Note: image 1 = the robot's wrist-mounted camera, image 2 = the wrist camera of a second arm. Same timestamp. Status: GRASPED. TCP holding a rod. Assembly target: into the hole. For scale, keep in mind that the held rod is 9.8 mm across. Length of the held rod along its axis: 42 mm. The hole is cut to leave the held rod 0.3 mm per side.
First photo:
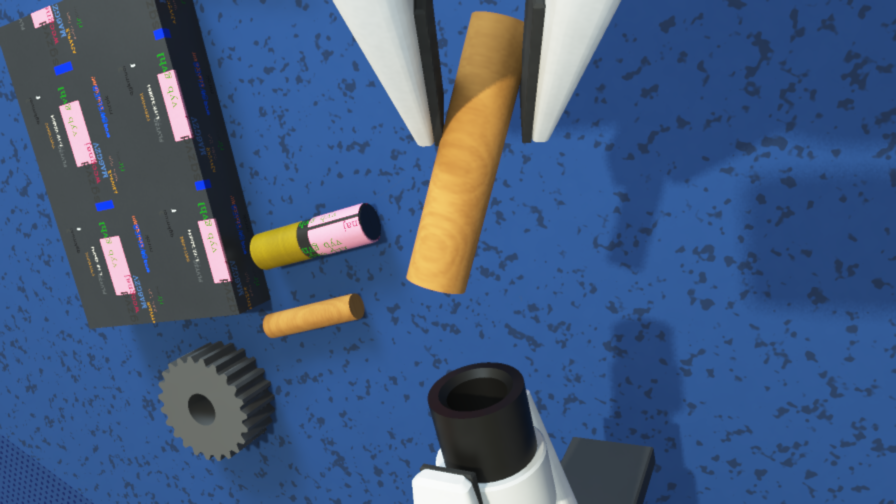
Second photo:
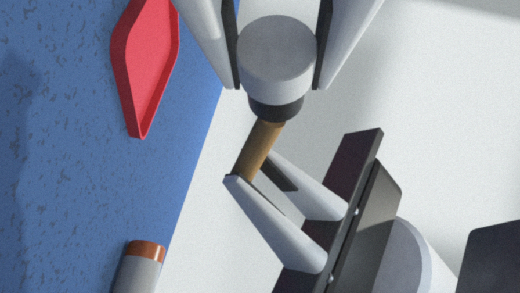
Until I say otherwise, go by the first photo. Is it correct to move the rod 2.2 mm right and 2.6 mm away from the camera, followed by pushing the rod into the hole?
No. That move goes the wrong way. Tilt the rod's tail end 27.6° left and 8.3° towards the camera, pivoting on its tip. Shift the rod 2.2 mm right and 2.6 mm towards the camera. Then guide it straight in.
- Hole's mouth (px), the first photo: (475, 388)
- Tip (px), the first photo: (435, 284)
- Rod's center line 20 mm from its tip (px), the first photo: (466, 163)
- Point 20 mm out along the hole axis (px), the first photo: (449, 280)
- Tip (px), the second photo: (272, 117)
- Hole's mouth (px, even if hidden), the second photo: (275, 97)
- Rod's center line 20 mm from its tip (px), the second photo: (253, 152)
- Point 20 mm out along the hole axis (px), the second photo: (275, 127)
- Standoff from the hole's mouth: 19.0 mm
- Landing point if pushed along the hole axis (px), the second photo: (272, 88)
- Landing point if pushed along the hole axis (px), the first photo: (460, 383)
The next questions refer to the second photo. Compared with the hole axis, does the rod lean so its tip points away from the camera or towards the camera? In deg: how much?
19.5° away
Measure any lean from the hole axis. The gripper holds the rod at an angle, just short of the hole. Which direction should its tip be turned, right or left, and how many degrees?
Left, 21.6 degrees
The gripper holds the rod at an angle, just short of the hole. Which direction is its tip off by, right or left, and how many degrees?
Right, 21.6 degrees
